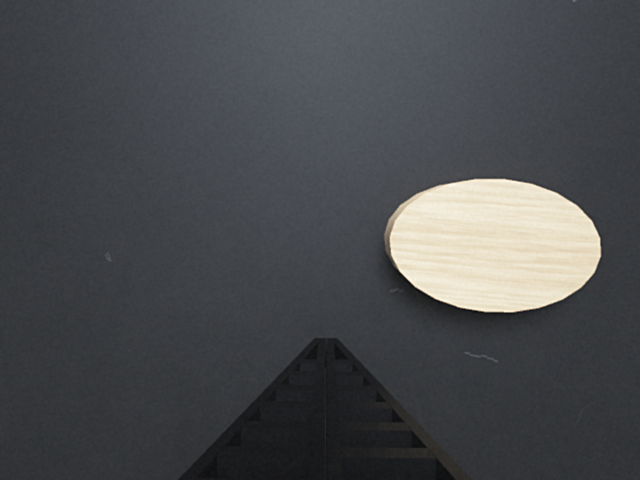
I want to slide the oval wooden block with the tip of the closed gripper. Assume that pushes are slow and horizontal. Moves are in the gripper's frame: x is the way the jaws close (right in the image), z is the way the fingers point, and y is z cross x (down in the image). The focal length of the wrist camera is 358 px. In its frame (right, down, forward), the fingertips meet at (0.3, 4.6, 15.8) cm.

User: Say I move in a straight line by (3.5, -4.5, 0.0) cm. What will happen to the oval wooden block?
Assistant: It slides, and turns clockwise by about 15° (seen from above).

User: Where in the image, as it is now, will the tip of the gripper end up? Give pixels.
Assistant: (408, 243)

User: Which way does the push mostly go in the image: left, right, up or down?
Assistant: up
